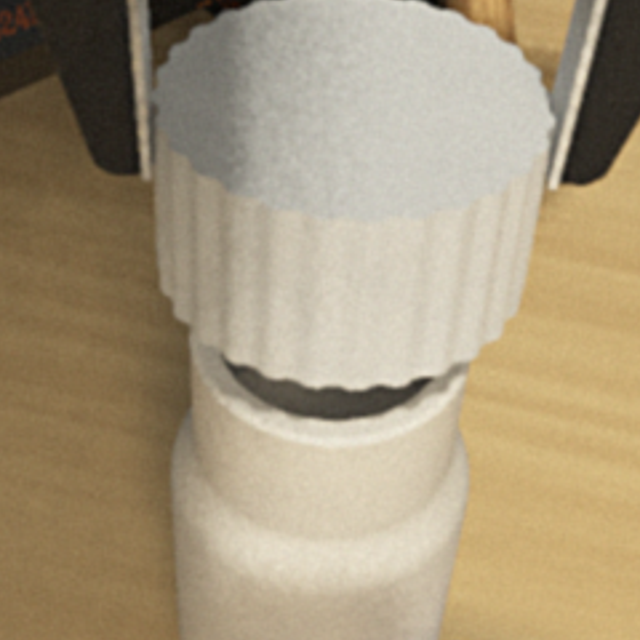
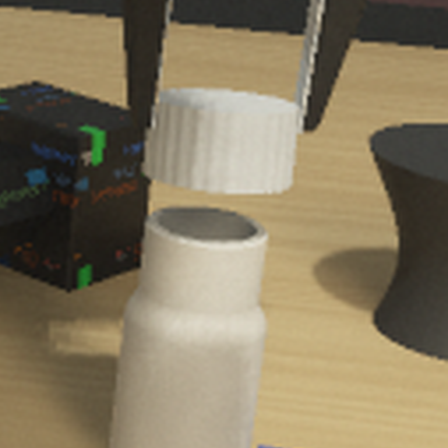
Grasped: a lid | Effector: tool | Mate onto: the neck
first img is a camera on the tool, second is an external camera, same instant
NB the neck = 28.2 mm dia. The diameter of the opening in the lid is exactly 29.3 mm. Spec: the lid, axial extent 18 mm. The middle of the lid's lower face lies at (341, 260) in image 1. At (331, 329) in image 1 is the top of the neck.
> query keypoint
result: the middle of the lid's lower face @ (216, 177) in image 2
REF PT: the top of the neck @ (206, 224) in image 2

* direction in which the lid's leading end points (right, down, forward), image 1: [-0.04, 0.71, 0.71]
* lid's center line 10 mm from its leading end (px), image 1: (347, 172)
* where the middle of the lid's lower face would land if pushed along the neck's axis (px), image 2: (210, 228)
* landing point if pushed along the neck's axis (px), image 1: (334, 347)

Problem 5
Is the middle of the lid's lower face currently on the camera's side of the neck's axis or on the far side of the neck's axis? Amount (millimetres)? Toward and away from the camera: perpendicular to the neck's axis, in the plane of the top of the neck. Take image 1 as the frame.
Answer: 2.3 mm to the camera's side

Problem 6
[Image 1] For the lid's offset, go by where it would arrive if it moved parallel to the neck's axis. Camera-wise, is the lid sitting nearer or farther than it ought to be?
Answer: nearer
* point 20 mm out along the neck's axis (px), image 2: (216, 142)

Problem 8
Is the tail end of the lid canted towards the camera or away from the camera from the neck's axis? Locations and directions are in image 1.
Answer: away

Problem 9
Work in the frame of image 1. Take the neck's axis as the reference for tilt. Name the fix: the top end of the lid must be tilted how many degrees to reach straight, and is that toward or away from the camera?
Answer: 6 degrees toward the camera
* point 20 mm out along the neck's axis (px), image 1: (342, 182)

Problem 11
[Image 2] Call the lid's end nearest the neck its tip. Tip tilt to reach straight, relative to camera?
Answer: 6° away from the camera.
